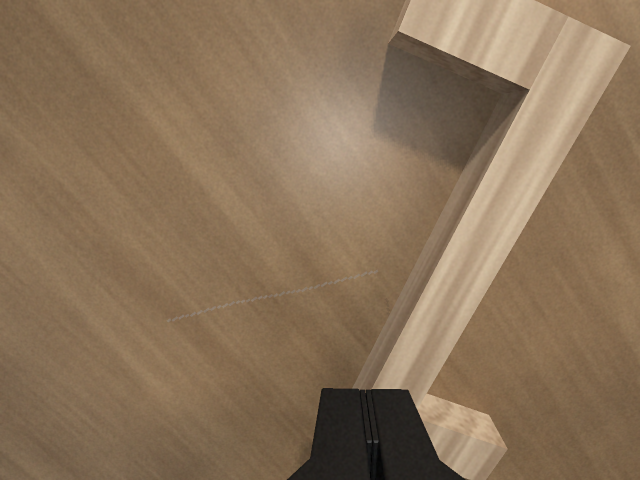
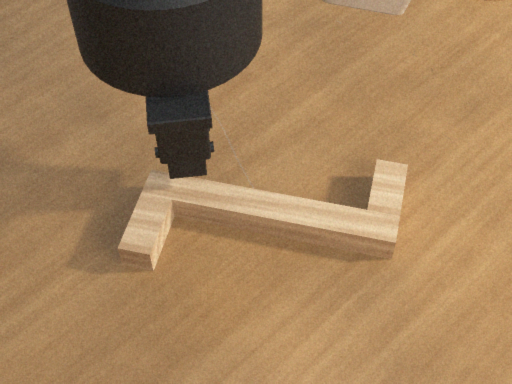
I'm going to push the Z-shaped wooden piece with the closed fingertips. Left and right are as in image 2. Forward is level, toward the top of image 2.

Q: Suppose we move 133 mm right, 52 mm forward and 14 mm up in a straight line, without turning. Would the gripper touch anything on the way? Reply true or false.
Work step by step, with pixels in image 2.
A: Path of the gripper's tip: (186, 158) to (465, 56)
Height above the table: 22 mm to 36 mm
Nothing is in the way.
Answer: false
